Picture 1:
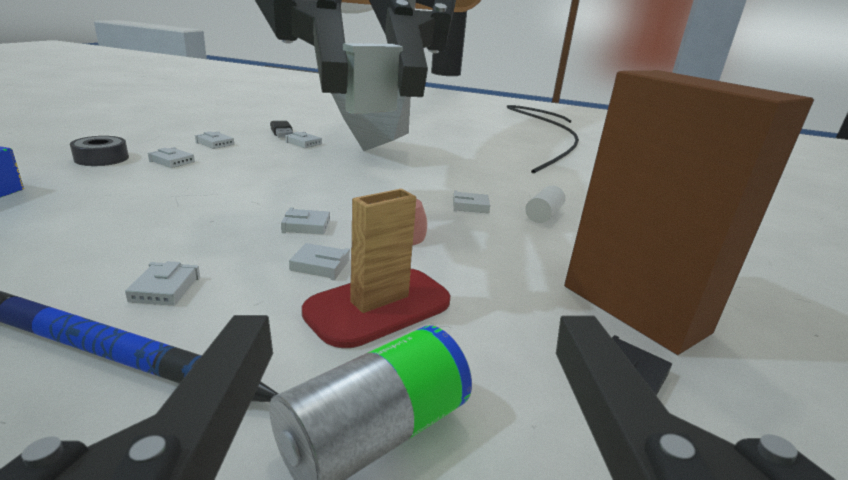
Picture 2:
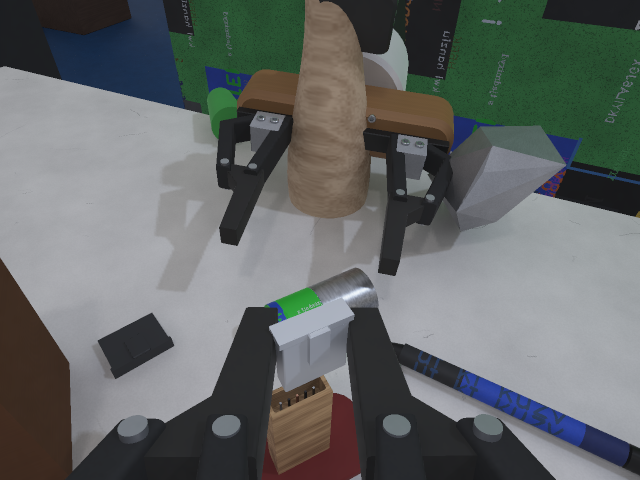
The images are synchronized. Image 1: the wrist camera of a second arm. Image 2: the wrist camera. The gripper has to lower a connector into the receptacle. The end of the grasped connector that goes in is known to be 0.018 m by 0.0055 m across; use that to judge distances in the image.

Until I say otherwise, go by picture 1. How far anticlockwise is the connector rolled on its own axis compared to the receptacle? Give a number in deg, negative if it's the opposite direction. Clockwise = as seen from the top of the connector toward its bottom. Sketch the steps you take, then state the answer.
Across its bottom, its midline runs from (349, 112) to (392, 109)
Matched to the receptacle, that would run from (349, 112) to (392, 109)
So it's rolled about 0°
So: 0
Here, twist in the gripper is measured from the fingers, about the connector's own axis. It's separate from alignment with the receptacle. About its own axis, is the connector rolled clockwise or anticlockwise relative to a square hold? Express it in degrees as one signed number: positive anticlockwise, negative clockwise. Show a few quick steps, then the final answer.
Across its bottom, its midline runs from (349, 112) to (392, 109)
Square in the fingers, that would run from (345, 110) to (397, 112)
So it's rolled about 27° anticlockwise
So: 27
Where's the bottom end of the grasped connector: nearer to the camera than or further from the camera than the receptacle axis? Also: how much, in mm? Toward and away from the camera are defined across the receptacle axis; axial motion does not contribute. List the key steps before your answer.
Picture 1: bottom at (371, 111), receptacle at (385, 196)
Picture 2: bottom at (312, 370), receptacle at (297, 392)
Let g be the gap along the axis, d the offset away from picture 1's camera, and s the offset to the right in picture 1
s ≈ -6.0 mm
In picture 1 it looks 29.3 mm out along the axis: 0.93 g + 0.37 d + 0.01 s = 29.3
In picture 2 it looks 5.4 mm out along the axis: 0.49 g - 0.86 d + 0.17 s = 5.4
Solving: g = 28.2 mm, d = 8.6 mm
So: further, 8.6 mm
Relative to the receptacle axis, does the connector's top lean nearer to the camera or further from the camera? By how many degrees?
0 degrees
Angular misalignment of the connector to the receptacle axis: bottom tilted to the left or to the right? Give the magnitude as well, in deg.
0 degrees
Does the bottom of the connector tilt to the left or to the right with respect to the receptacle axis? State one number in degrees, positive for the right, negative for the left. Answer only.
0
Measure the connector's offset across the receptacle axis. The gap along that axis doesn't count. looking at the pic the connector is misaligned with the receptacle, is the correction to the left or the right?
to the right
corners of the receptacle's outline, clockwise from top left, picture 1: (358, 198), (400, 189), (410, 195), (367, 204)
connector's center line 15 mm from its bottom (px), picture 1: (373, 65)
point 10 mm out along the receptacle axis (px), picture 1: (386, 170)
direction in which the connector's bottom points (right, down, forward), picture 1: [-0.08, 0.89, 0.45]
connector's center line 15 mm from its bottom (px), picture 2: (312, 336)
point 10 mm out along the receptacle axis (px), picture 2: (296, 376)
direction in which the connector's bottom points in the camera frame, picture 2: [-0.01, 0.75, 0.66]
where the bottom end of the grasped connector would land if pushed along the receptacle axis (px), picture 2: (311, 420)
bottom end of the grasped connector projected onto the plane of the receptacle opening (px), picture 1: (368, 187)
